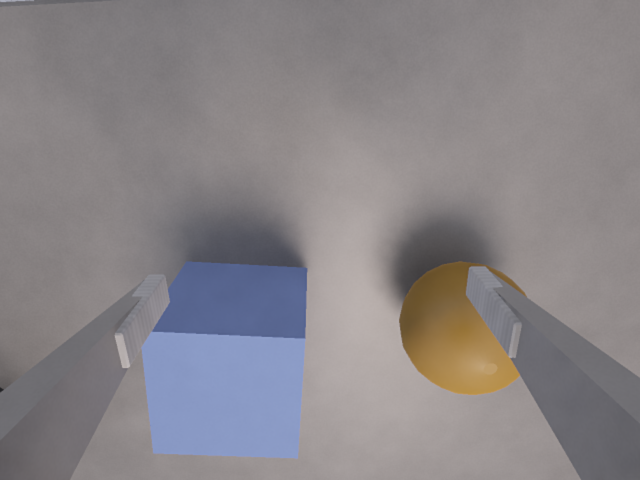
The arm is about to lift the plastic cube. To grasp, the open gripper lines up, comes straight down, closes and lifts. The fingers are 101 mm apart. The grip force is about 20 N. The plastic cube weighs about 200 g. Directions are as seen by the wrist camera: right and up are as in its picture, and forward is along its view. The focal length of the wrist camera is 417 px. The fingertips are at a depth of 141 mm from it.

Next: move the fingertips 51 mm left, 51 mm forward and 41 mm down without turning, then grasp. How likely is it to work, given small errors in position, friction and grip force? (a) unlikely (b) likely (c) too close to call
b
